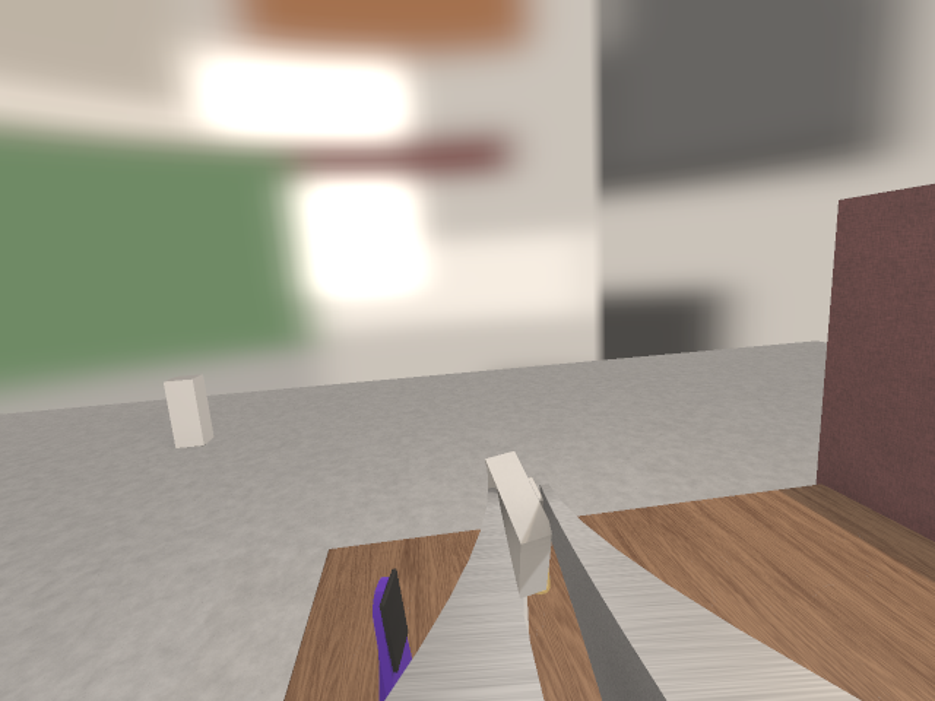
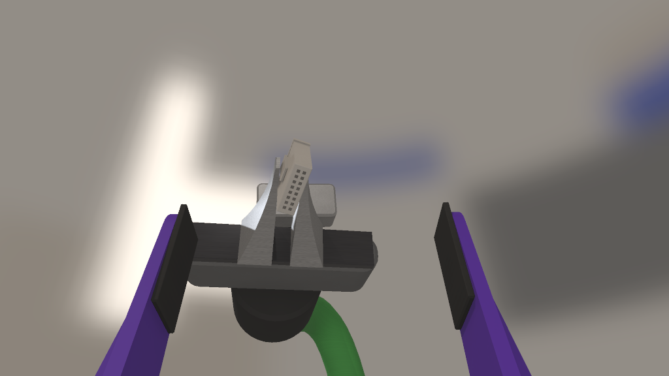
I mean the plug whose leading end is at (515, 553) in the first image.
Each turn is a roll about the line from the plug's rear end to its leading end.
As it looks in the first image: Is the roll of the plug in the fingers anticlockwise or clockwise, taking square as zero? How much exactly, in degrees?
anticlockwise, 14°
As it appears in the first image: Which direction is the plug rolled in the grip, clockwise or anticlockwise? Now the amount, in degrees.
anticlockwise, 14°
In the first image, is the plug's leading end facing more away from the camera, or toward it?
away
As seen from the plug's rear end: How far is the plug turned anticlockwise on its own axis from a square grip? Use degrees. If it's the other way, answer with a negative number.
+14
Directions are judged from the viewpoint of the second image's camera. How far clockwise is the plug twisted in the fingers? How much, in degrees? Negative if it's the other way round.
+14
